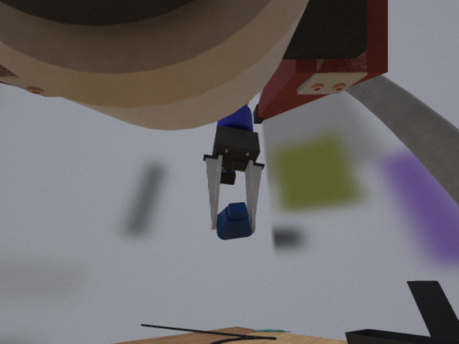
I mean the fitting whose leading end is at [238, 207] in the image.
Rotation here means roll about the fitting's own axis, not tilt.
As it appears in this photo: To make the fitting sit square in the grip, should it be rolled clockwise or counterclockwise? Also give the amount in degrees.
clockwise, 11.0 degrees
